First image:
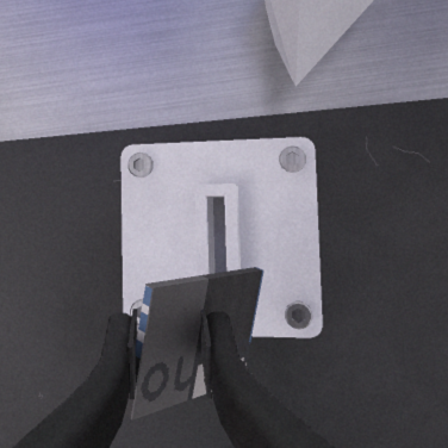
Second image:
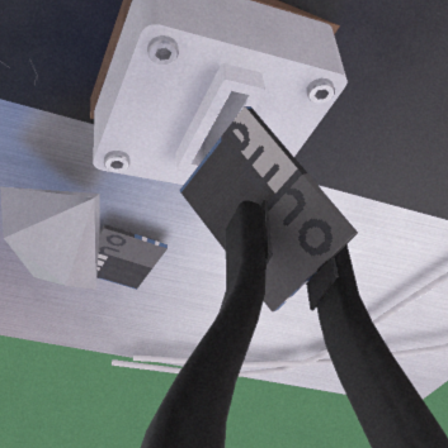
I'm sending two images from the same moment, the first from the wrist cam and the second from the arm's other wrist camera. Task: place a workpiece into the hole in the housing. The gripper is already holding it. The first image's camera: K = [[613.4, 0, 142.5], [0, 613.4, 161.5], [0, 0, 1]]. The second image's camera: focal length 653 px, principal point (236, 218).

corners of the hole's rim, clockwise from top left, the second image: (231, 91), (249, 95), (207, 168), (190, 165)
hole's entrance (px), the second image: (218, 132)
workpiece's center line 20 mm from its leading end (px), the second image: (274, 225)
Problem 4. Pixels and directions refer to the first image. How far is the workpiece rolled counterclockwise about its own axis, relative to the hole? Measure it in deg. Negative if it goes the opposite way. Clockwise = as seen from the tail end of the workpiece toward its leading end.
-15
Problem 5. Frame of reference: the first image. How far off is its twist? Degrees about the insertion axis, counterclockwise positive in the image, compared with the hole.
-15
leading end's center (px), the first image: (250, 323)
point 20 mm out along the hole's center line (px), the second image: (226, 199)
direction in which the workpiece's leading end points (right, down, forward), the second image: [-0.59, -0.75, 0.29]
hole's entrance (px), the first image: (217, 249)
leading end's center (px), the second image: (213, 149)
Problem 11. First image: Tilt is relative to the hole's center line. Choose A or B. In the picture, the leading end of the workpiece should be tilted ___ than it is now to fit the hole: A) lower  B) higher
A
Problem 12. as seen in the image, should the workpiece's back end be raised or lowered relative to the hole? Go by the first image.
it should be raised.
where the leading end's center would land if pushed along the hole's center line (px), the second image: (205, 81)
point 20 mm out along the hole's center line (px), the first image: (206, 255)
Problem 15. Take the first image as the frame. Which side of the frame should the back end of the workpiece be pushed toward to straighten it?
Right
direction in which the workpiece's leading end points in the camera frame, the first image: [0.72, 0.03, 0.69]
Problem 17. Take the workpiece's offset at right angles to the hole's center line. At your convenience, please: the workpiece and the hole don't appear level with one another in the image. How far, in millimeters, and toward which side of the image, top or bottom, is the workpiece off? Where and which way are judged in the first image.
Toward the bottom, 14.0 mm
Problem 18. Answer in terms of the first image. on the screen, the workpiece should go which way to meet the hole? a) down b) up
b
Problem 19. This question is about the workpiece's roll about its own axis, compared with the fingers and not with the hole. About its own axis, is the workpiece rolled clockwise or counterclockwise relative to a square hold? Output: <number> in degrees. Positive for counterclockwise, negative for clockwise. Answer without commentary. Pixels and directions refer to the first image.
-15
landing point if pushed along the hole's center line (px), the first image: (255, 309)
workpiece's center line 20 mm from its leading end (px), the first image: (185, 340)
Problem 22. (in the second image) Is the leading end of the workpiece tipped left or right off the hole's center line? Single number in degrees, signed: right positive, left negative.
-30
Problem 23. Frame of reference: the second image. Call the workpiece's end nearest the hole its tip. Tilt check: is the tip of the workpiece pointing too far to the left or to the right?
left
